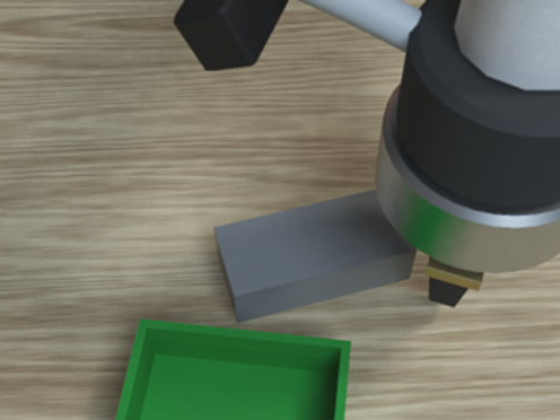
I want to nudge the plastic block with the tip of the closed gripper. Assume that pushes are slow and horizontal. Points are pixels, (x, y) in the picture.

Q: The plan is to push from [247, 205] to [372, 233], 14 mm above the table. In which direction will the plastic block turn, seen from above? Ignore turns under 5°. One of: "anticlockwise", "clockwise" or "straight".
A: clockwise
